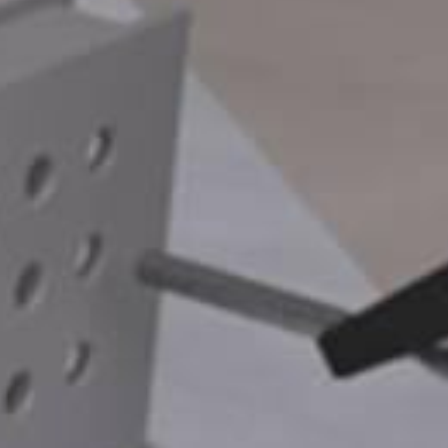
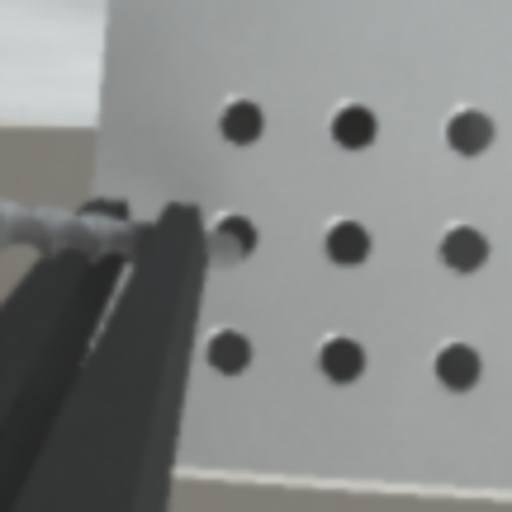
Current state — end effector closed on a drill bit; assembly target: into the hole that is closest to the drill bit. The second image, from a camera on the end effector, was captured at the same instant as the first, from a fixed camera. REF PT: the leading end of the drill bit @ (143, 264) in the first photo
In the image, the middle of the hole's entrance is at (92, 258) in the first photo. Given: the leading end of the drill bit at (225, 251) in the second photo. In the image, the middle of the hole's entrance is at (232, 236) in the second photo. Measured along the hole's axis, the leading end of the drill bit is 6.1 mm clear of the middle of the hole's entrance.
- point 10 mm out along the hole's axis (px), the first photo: (184, 288)
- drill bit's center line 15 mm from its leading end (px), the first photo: (284, 309)
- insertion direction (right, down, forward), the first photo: [-0.79, -0.23, 0.57]
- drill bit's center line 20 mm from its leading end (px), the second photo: (156, 245)
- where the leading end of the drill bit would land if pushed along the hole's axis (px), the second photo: (243, 253)
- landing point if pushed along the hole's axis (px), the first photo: (87, 246)

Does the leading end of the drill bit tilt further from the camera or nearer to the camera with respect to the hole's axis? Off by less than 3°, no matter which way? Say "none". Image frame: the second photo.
none

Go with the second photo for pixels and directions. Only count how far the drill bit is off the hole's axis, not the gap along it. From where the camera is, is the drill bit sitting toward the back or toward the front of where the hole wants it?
front

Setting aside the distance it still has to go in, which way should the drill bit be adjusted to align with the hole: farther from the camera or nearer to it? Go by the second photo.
Farther
